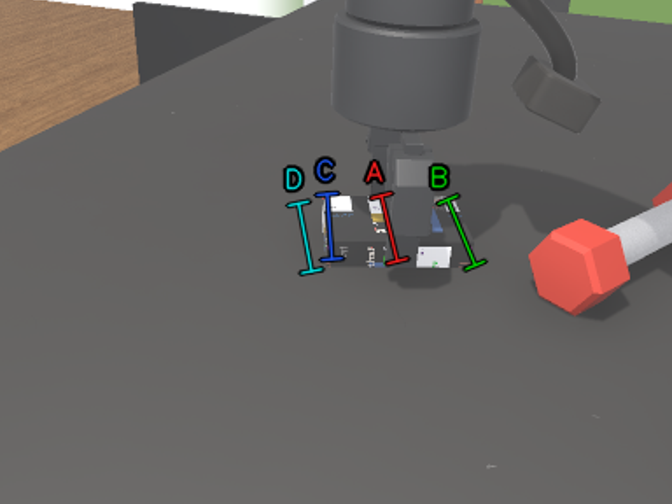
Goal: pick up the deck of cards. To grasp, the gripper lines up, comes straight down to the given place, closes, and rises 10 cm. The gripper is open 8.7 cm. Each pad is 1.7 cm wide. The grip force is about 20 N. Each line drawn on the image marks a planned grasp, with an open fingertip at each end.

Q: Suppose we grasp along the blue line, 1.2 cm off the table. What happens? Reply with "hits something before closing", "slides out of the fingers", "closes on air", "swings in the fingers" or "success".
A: success
